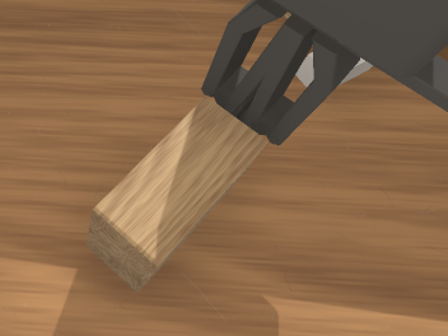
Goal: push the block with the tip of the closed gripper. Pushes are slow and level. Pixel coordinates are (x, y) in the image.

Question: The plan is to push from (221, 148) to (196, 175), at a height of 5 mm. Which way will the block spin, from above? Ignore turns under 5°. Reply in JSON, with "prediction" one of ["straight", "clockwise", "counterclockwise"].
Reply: {"prediction": "straight"}
